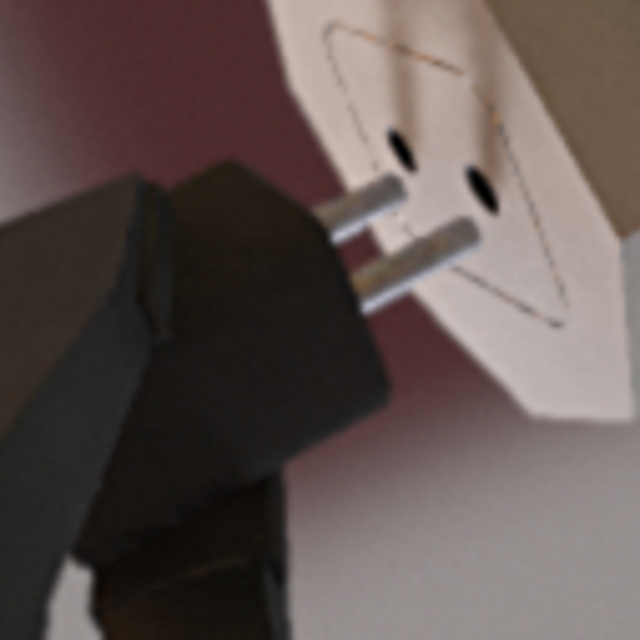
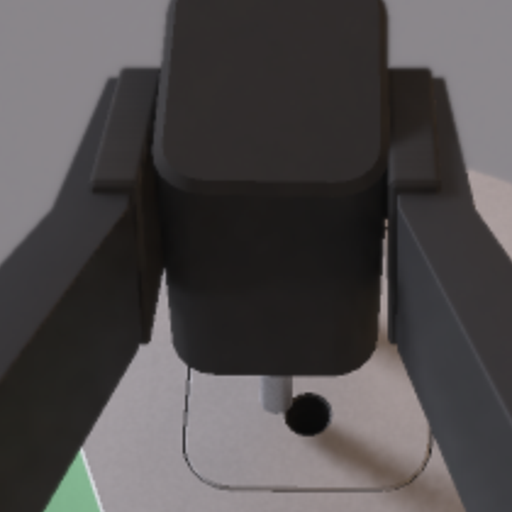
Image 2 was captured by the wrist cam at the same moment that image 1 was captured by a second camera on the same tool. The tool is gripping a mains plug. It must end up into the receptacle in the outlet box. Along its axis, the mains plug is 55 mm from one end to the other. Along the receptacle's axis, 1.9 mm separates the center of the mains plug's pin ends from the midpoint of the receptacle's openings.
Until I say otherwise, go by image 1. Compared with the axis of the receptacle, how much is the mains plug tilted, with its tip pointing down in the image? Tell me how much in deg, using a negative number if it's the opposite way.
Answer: 3
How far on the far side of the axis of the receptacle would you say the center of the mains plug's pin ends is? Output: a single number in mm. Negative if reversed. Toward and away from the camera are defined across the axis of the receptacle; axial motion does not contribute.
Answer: 2.5
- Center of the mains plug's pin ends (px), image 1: (436, 207)
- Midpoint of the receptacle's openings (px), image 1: (440, 169)
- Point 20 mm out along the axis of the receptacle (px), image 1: (292, 257)
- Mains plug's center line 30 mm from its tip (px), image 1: (208, 330)
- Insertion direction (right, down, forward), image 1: [0.84, -0.50, 0.21]
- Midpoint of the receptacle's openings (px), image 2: (310, 351)
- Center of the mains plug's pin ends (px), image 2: (278, 339)
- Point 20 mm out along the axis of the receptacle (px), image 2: (306, 273)
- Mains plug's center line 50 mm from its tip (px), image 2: (275, 104)
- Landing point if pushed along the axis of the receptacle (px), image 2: (279, 346)
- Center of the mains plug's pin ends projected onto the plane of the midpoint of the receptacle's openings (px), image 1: (449, 199)
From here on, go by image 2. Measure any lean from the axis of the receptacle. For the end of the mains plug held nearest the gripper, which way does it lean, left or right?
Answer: right
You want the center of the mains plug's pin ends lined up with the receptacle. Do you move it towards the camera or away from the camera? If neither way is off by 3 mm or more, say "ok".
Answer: ok
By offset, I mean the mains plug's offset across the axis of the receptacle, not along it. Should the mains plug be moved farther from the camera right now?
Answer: No
